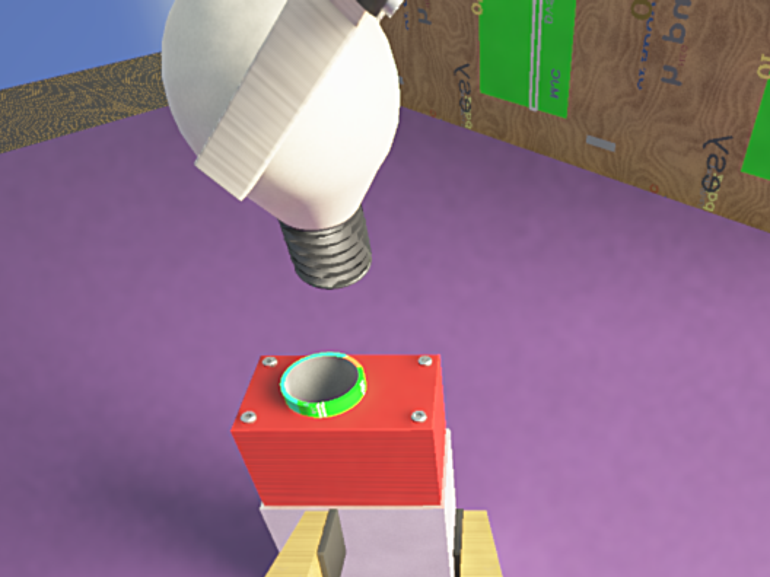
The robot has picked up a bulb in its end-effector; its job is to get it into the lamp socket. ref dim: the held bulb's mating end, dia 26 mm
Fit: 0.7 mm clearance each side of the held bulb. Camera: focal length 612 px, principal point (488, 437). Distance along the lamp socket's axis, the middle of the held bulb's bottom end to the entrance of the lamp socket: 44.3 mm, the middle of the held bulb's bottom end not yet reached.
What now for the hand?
Swing the bulb's back end 3° right and 15° to the far side, pivoting on its leading end. Move the bulb 13.2 mm left and 3.4 mm to the near side. Then push it straight in.
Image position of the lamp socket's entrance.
(322, 378)
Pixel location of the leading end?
(334, 262)
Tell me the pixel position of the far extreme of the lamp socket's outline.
(317, 356)
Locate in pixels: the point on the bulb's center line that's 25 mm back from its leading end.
(317, 200)
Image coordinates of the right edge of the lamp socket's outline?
(358, 370)
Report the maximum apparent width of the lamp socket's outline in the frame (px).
75
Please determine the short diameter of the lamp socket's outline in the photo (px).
47
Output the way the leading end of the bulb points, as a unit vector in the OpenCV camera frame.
[-0.02, 0.48, 0.88]
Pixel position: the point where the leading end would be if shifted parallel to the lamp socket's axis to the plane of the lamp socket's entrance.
(355, 365)
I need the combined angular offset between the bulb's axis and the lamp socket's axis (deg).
15
